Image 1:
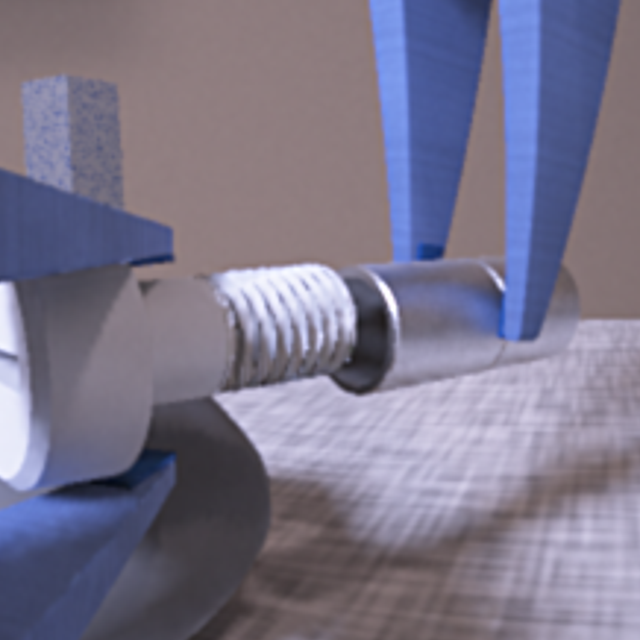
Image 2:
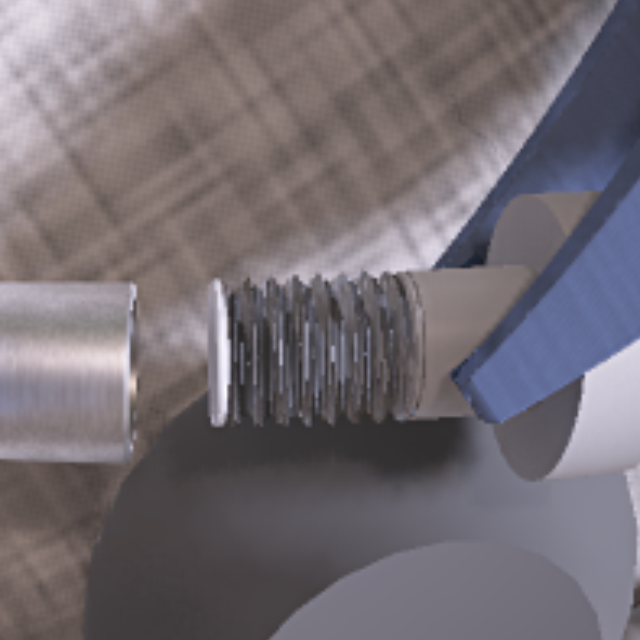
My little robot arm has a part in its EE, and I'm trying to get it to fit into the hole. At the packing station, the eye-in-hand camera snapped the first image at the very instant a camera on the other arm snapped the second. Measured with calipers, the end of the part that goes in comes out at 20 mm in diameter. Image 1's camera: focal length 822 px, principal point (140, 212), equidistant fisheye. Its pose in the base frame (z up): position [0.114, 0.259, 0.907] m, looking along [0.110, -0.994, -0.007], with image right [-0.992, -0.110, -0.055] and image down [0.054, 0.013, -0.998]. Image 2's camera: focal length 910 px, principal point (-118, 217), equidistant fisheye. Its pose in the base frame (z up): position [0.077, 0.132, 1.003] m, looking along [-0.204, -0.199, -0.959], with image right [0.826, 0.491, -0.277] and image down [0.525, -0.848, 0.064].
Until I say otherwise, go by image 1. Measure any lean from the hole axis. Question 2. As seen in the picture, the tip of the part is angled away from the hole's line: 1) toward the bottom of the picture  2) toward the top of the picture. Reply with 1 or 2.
2
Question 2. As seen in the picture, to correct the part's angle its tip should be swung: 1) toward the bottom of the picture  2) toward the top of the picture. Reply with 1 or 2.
1
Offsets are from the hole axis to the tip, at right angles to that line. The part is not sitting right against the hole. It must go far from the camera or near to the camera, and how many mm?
Far from the camera, by 4.1 mm.
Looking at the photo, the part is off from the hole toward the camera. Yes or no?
Yes
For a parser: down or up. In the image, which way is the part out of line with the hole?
up
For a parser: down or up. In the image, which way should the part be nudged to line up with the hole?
down
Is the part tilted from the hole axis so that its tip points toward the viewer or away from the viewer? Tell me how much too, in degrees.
1° away
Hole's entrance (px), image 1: (352, 331)
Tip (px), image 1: (321, 319)
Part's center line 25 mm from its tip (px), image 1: (201, 336)
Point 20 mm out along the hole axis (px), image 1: (265, 341)
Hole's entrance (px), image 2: (133, 373)
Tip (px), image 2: (211, 353)
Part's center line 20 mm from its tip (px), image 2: (360, 347)
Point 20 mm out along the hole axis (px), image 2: (280, 373)
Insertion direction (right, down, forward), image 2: [-0.95, 0.01, 0.32]
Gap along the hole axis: 10.4 mm
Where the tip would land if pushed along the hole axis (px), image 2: (132, 353)
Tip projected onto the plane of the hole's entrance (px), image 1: (364, 315)
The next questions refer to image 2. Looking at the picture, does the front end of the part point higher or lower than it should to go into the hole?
lower
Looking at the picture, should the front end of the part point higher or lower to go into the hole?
higher
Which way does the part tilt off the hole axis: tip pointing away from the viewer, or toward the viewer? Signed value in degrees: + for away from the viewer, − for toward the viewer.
-1
